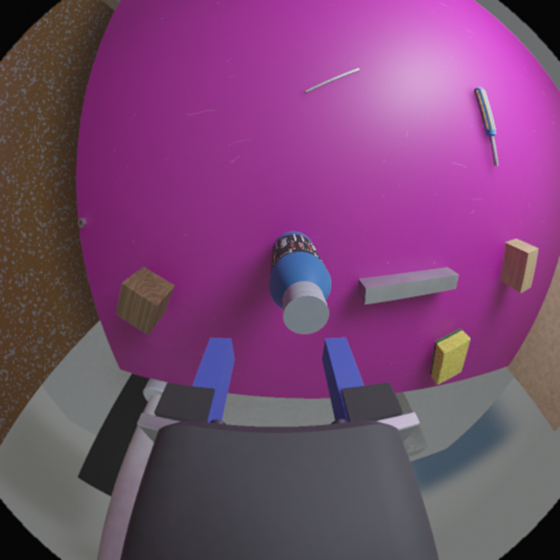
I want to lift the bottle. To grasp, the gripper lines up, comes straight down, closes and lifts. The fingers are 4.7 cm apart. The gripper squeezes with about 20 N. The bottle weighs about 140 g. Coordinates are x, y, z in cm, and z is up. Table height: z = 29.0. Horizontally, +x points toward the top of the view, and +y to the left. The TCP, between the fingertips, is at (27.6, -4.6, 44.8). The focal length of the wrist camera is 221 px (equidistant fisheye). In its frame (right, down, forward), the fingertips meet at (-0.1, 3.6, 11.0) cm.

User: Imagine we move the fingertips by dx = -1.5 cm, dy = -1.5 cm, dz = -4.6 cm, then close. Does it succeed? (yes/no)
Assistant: no

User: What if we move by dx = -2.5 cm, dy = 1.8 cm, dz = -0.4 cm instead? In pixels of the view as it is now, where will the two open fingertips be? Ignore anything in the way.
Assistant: (210, 371) and (286, 374)

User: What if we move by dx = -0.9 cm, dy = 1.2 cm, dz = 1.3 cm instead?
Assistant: (208, 376) and (301, 378)
